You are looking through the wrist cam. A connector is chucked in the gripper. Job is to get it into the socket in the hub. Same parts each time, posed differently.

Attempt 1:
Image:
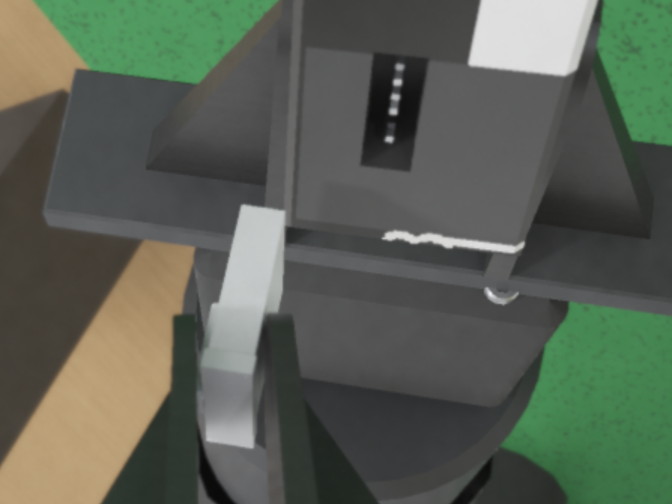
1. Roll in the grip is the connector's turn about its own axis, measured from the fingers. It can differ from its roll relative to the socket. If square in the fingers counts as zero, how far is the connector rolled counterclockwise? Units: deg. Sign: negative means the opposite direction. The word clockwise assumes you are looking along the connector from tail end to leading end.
2
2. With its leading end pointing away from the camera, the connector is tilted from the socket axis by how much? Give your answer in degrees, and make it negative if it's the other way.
-5
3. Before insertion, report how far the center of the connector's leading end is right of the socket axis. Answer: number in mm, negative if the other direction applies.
-10.7
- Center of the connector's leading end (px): x=263, y=246
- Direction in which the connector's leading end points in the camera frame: [0.21, -0.86, 0.47]

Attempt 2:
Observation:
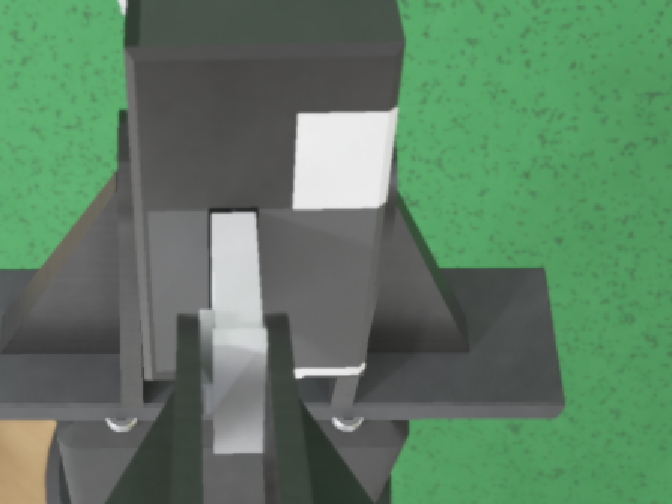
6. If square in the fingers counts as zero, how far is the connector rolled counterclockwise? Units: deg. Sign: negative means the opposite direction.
0
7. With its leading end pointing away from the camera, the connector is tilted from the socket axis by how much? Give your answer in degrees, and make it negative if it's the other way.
0
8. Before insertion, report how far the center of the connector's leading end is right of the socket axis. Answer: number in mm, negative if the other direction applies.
0.0
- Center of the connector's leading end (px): x=232, y=263
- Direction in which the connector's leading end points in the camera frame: [0.00, -0.73, 0.68]

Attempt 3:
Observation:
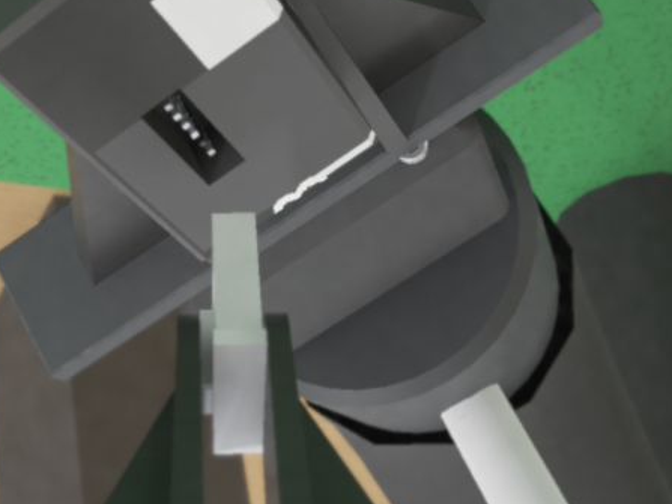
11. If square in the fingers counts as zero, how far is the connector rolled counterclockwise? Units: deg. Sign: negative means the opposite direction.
0
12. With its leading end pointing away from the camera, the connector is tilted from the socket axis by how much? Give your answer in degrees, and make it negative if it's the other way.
13
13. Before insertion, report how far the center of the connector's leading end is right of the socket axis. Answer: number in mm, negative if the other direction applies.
-2.4
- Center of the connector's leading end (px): x=232, y=263
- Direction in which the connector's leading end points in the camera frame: [0.00, -0.73, 0.68]

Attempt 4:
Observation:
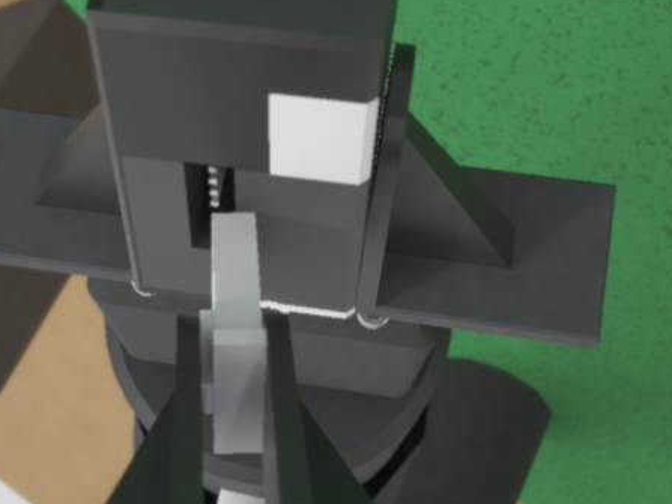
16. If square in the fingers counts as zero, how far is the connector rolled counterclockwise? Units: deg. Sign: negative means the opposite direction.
0
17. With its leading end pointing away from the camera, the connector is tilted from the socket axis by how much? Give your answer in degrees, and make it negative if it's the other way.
16
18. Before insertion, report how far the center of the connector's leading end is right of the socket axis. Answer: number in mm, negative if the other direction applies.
3.5
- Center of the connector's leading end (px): x=232, y=263
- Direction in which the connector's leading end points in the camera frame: [0.00, -0.73, 0.68]

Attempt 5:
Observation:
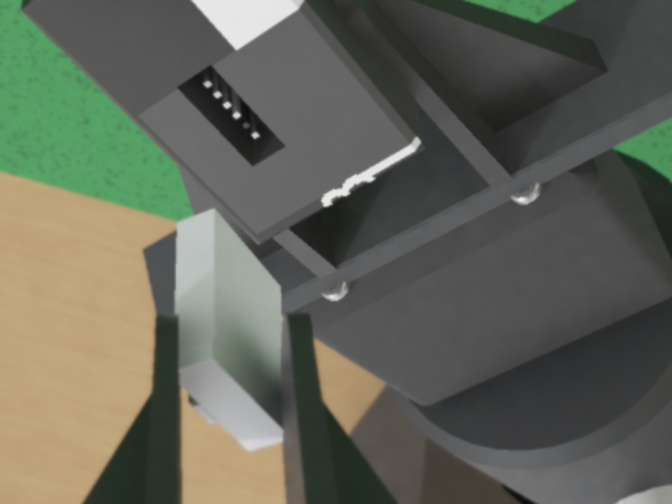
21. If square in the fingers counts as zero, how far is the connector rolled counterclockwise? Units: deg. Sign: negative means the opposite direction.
30
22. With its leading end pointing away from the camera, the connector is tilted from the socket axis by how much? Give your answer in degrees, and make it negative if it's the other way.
-7
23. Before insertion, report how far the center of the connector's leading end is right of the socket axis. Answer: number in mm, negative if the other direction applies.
-0.9
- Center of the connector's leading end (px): x=230, y=253
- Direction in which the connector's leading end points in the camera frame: [0.02, -0.81, 0.58]

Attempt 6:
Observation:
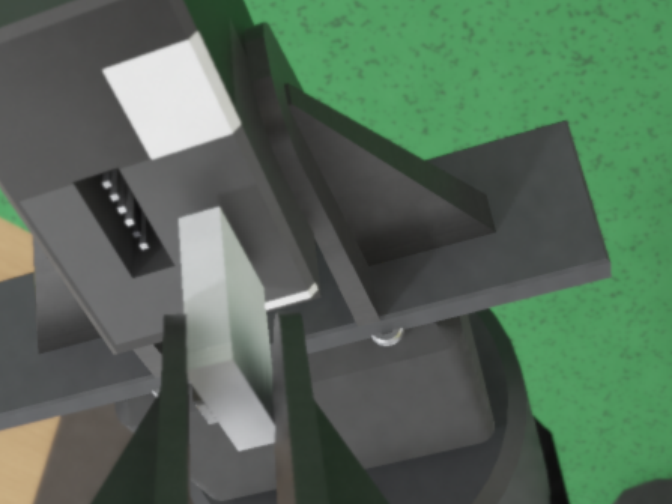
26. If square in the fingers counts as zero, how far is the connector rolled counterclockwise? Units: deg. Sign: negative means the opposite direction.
20
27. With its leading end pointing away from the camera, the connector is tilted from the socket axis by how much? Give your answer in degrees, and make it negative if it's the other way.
-6
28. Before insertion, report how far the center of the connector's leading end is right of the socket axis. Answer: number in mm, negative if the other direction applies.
10.5
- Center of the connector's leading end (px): x=222, y=252
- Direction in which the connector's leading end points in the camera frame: [-0.04, -0.82, 0.57]

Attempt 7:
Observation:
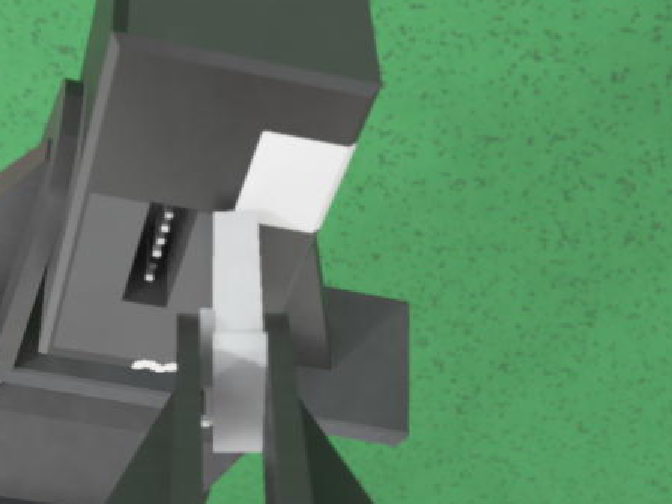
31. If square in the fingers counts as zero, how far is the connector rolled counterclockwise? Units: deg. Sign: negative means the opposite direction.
0
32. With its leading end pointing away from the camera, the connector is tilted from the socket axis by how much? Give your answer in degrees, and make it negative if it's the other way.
0
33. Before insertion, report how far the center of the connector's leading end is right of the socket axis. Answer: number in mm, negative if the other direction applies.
8.3
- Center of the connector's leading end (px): x=234, y=260
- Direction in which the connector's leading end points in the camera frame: [0.01, -0.76, 0.65]

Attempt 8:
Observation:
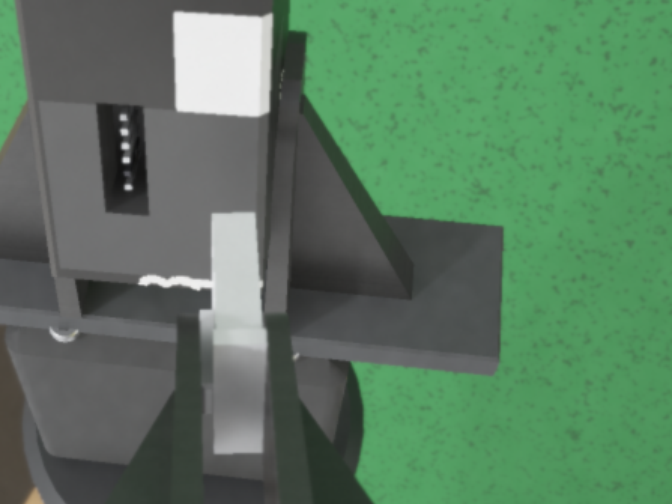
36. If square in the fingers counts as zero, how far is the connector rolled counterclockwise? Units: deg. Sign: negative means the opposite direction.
0
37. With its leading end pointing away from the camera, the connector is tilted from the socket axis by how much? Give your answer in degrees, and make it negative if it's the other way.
2
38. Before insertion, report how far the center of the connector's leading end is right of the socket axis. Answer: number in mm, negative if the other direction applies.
14.4
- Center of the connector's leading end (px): x=232, y=263
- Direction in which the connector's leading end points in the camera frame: [0.00, -0.73, 0.68]
